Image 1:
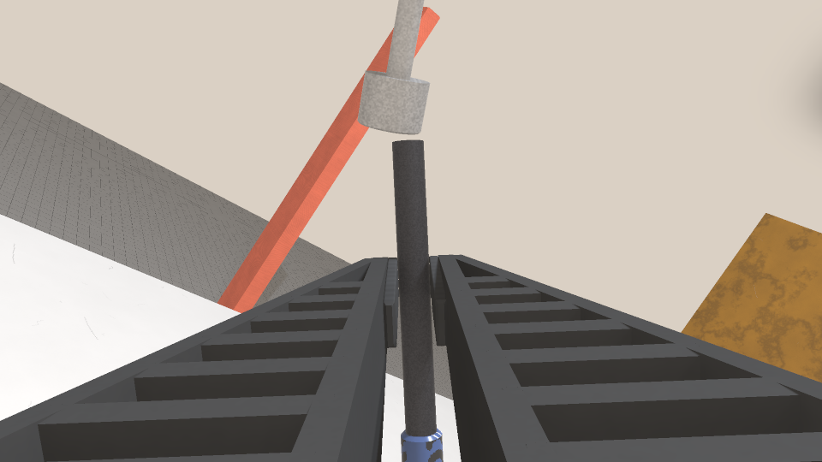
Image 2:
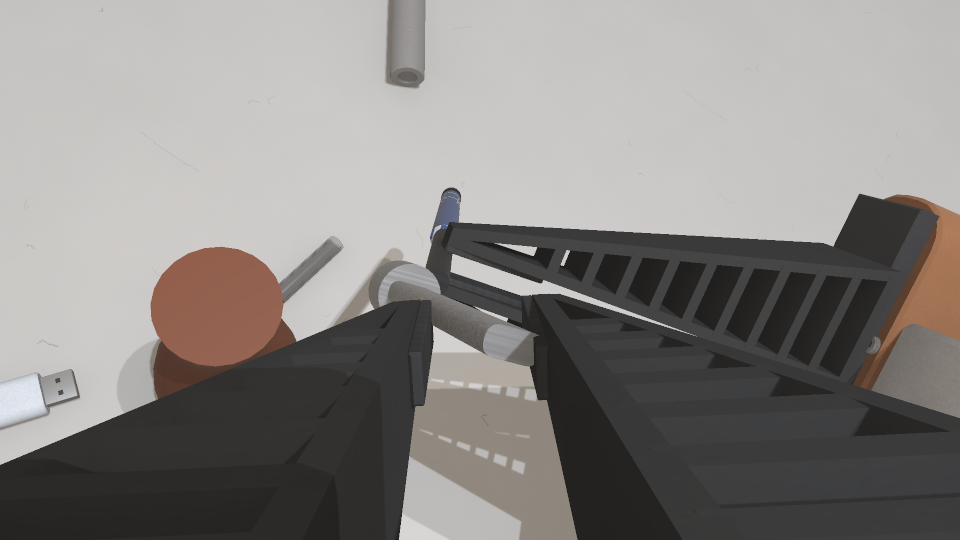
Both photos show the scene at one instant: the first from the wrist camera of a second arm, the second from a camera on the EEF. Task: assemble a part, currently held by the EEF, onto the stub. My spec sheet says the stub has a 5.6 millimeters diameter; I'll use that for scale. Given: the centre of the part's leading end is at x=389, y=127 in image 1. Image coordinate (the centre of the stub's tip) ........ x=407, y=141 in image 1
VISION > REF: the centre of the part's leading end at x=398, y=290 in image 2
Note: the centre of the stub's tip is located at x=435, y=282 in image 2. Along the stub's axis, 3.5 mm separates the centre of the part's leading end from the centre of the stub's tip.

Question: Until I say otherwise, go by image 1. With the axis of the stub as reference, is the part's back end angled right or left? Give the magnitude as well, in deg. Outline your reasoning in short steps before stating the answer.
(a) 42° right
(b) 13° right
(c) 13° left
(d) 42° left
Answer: Leading end at x=389, y=127
20 mm back along its center line: x=408, y=15
If it were straight, that would be at x=383, y=18
The difference has a component of 24.6 px right
At about 5.55 px/mm, that's 24.6 / 5.55 = 4.4 mm
Its back end leans asin(4.4 / 20) = 13° that way, so its leading end points left
=> b
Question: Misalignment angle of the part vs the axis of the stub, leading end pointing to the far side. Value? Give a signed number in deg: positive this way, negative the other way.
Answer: +16
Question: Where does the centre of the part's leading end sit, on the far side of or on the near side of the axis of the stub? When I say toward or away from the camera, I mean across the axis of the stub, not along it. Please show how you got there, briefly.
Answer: Image 1: leading end at x=389, y=127, stub at x=407, y=141
Image 2: leading end at x=398, y=290, stub at x=435, y=282
Let g be the gap along the axis, d the offset away from image 1's camera, and s the offset to the right in image 1
s ≈ -3.2 mm
In image 1 it looks 2.8 mm out along the axis: 0.99 g - 0.1 d = 2.8
In image 2 it looks -7.0 mm across the axis (right is positive): -0.99 d + 0.16 s = -7.0
Solving: g = 3.5 mm, d = 6.6 mm
=> far side
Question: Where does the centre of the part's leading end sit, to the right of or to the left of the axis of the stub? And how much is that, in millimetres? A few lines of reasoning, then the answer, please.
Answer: Leading end at x=389, y=127, stub at x=407, y=141
Gap along the axis ≈ 3.5 mm
Pushed straight on, it lands at x=390, y=146
Its miss has a component of 18.0 px left
Scale that way ≈ 5.54 px/mm
Offset = 18.0 / 5.54 = 3.2 mm
=> 3.2 mm left
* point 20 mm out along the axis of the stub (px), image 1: x=402, y=26
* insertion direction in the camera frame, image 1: [0.05, 1.00, 0.04]
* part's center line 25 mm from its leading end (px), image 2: x=433, y=307
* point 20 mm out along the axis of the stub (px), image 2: x=430, y=308
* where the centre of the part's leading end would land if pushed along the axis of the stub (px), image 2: x=399, y=286
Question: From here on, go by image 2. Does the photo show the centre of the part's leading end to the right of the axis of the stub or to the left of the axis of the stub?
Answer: left
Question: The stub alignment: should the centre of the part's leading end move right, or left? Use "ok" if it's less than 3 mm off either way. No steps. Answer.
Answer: right
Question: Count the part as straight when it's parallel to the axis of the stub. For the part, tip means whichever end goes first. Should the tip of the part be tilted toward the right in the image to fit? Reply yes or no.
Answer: yes
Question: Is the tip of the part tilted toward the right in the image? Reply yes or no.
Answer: no
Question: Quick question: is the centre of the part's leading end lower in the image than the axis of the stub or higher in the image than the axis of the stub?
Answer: lower
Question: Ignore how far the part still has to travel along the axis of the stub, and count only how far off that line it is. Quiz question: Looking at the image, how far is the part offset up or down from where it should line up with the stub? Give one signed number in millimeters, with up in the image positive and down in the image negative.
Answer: -0.8 mm
